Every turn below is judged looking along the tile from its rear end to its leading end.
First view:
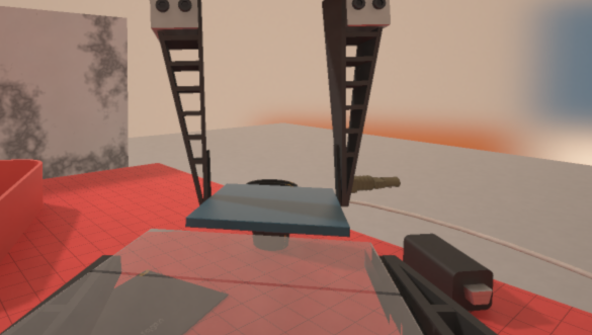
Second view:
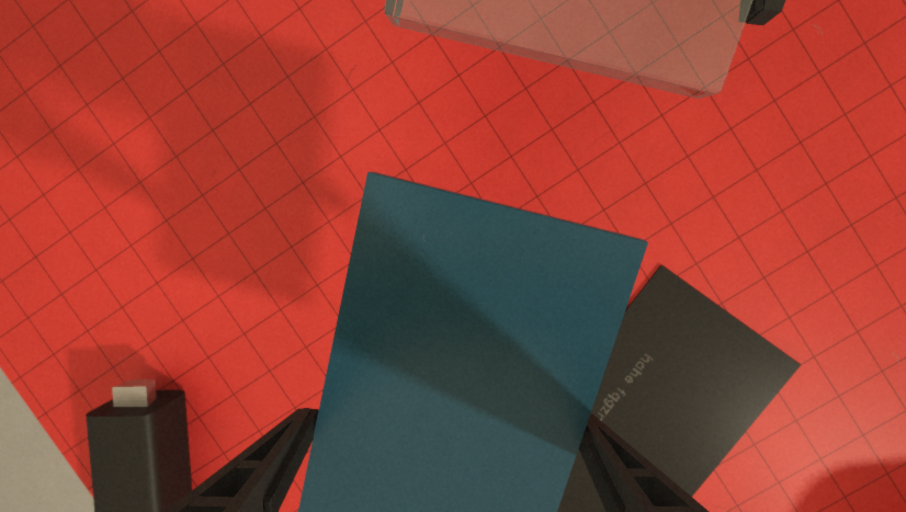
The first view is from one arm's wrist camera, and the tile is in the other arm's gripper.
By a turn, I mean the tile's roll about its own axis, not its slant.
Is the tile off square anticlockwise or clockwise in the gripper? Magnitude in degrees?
4 degrees anticlockwise
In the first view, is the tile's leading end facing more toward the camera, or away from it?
Toward
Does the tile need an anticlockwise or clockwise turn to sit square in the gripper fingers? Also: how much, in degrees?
4 degrees clockwise
